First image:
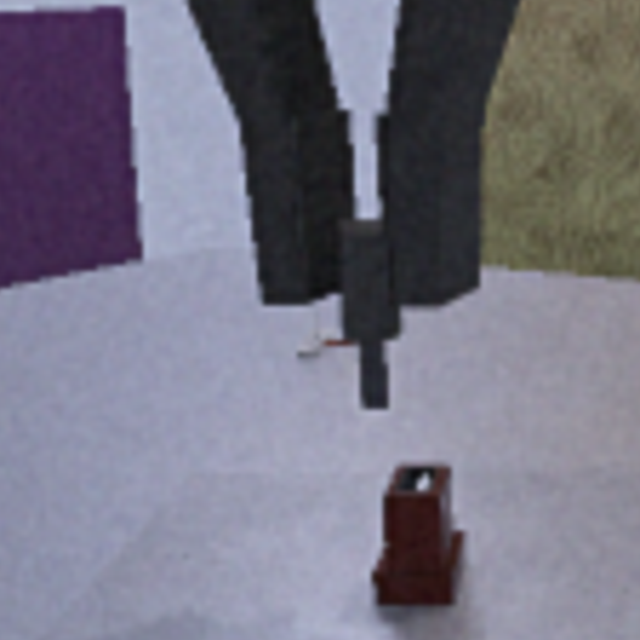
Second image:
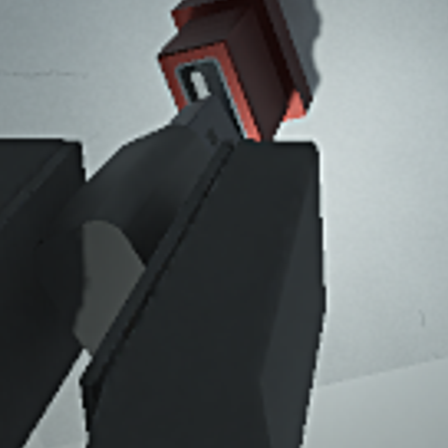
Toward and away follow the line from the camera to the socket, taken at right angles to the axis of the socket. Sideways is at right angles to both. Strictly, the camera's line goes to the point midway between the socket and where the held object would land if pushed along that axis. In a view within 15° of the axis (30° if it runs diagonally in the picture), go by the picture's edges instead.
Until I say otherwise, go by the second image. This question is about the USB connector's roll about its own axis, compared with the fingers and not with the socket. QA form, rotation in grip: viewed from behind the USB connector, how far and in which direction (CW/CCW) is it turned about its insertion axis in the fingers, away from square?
26° CCW
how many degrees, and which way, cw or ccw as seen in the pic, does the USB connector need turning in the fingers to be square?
26° cw
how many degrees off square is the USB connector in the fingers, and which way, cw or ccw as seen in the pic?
26° ccw
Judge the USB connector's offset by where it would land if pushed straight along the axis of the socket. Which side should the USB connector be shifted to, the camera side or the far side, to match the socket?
The far side, 6 mm.
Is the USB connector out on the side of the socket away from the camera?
No
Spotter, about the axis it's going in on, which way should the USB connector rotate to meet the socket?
Clockwise
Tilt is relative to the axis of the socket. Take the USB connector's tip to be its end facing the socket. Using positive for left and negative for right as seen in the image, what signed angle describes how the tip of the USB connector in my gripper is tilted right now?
-3°
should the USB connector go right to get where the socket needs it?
no
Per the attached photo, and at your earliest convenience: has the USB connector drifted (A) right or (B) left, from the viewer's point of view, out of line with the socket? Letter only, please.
A
